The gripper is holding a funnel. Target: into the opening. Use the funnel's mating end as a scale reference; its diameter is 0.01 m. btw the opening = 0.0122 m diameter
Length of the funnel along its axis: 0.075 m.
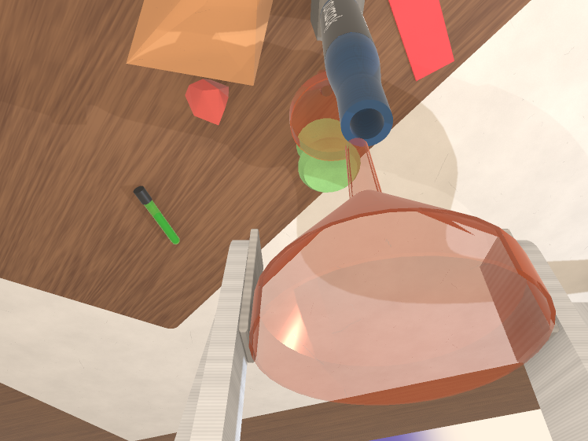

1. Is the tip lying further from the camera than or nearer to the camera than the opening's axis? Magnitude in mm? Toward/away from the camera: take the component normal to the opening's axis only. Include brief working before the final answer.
Tip at (356,147), opening at (366,124)
Gap along the axis ≈ 7.9 mm
Pushed straight in, it lands at (354,136)
Its miss has a component of 8.1 px further from the camera
Scale that way ≈ 2.43 px/mm
Offset = 8.1 / 2.43 = 3.3 mm
Answer: Further, 3.3 mm
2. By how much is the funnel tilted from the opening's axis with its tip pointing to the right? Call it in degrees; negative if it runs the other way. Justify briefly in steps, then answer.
Tip at (356,147)
50 mm back along its center line: (377,255)
If it were straight, that would be at (377,255)
The difference has a component of 0.0 px to the left
At about 4.02 px/mm, that's 0.0 / 4.02 = 0.0 mm
Its rear end leans asin(0.0 / 50) = 0° that way
Answer: 0
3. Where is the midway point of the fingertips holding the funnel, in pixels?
(375,248)
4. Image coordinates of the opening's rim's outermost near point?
(363,109)
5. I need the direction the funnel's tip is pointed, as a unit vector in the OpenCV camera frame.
[0.00, -0.69, 0.72]
